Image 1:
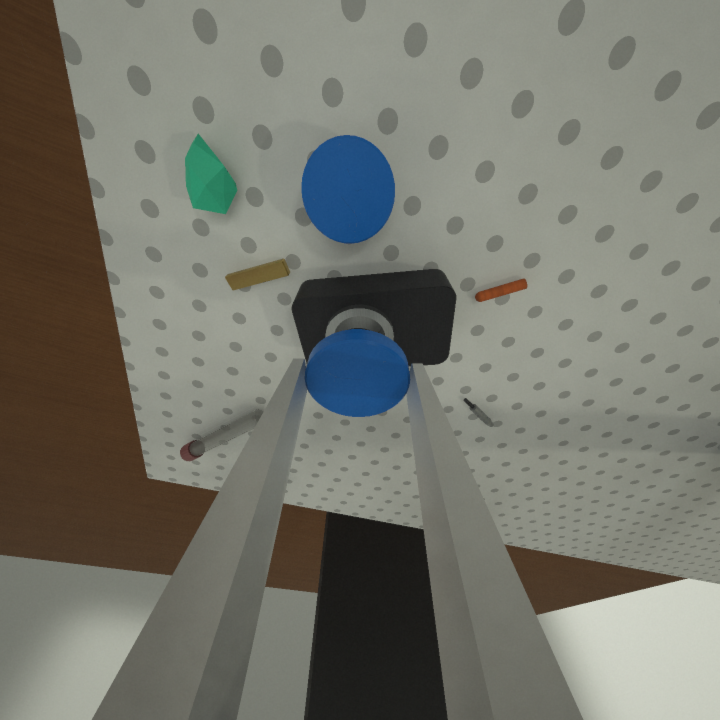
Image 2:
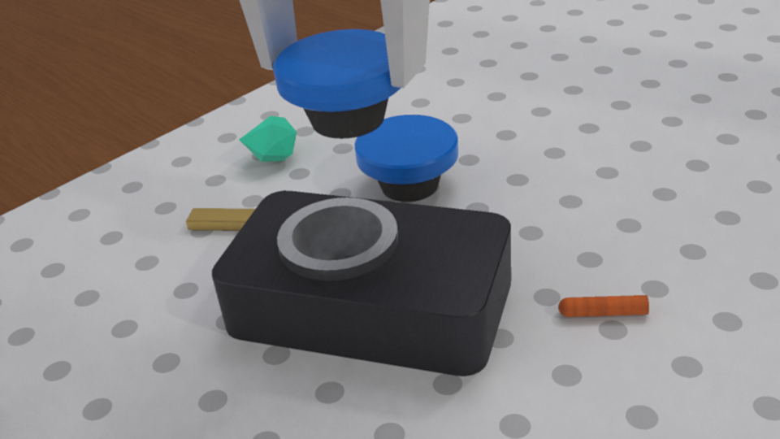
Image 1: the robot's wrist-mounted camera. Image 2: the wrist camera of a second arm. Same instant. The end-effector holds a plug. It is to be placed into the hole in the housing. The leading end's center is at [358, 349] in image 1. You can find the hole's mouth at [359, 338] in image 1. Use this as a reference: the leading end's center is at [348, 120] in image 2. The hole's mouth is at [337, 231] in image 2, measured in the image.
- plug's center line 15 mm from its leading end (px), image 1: [357, 369]
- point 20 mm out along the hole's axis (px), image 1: [358, 358]
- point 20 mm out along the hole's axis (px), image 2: [330, 185]
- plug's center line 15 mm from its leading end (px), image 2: [343, 81]
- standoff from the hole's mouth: 35.6 mm
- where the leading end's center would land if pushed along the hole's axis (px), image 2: [358, 204]
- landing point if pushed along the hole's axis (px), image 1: [360, 313]
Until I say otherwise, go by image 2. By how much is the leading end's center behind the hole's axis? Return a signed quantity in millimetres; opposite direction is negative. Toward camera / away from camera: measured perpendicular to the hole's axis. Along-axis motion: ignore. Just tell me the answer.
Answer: 15.4
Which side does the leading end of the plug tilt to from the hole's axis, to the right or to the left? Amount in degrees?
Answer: 0 degrees
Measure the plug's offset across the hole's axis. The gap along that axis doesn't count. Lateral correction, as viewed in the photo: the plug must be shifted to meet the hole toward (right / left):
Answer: Left
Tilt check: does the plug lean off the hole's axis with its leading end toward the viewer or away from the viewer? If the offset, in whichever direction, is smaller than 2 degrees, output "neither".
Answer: neither
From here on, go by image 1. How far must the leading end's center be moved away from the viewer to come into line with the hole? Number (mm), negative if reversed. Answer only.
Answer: 18.0
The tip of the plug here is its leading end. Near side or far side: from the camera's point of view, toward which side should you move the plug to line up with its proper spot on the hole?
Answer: Far side
